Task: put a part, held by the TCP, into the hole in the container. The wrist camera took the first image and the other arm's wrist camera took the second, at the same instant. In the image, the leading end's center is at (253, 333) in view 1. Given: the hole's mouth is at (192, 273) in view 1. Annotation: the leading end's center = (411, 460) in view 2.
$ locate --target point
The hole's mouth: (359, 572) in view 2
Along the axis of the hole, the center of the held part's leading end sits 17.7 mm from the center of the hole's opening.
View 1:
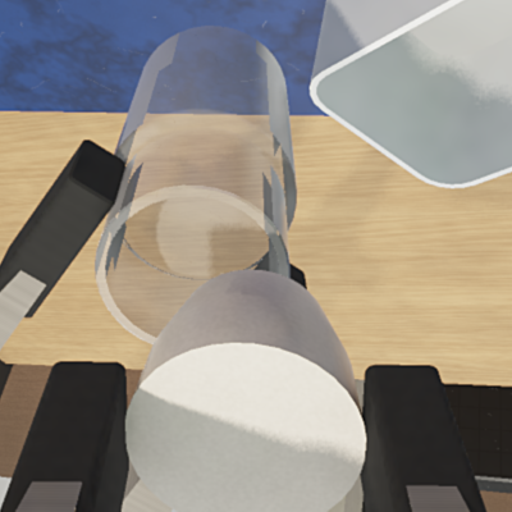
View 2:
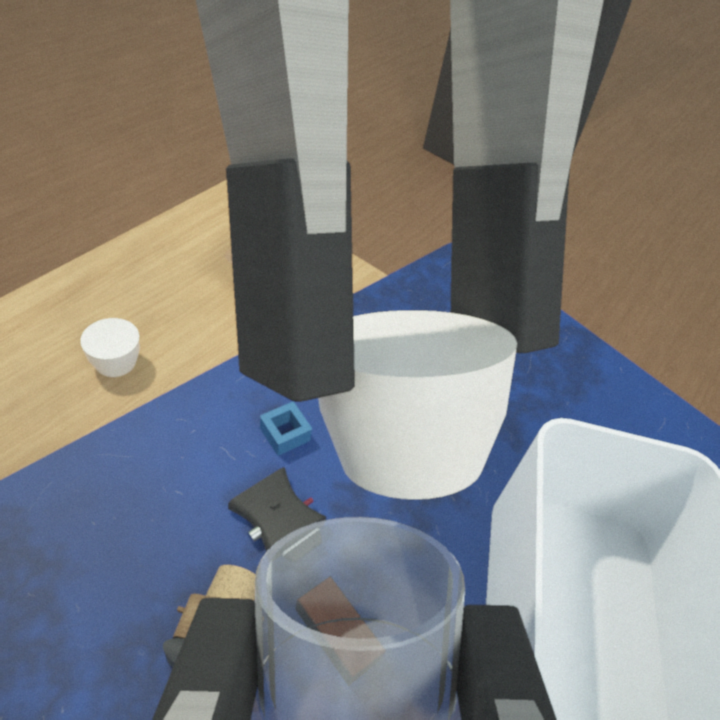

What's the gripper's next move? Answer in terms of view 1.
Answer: Tilt the part's tail end 3.4° right, pivoting on its leading end. Shift the part 11 mm left and 2 mm to the far side. Then push it straight in.
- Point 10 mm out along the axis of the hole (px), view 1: (188, 307)
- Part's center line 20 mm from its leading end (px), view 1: (245, 429)
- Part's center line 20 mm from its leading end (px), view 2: (412, 351)
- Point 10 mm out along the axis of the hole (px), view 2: (361, 520)
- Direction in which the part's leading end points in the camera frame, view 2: [0.02, 0.94, 0.35]
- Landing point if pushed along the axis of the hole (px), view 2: (407, 548)
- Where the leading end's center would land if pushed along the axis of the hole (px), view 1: (253, 268)

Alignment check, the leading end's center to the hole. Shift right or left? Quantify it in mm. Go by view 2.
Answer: Left, 8 mm

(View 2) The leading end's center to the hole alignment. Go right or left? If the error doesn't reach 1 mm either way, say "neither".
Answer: Left

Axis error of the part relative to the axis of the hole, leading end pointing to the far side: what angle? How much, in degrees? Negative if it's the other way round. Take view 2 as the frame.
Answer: 2.8
